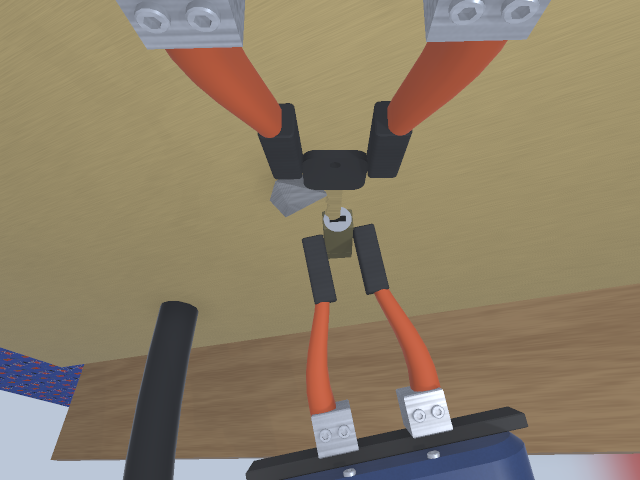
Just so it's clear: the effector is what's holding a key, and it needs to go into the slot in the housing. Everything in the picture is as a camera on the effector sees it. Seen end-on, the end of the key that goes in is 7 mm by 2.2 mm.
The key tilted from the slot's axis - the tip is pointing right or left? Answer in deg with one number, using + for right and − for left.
-2
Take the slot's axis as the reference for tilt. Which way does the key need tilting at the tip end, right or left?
Right
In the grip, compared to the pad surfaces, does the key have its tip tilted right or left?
Left
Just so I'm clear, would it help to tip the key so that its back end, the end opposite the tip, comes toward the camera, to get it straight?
No
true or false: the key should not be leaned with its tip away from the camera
true
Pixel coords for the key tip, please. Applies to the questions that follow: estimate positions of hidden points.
[332, 217]
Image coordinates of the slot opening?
[337, 218]
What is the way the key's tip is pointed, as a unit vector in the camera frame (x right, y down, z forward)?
[0.01, 0.36, 0.93]
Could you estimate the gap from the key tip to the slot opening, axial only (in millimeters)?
2.2 mm
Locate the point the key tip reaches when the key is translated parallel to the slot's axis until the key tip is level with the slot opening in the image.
[332, 219]
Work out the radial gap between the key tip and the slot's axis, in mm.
2.5 mm
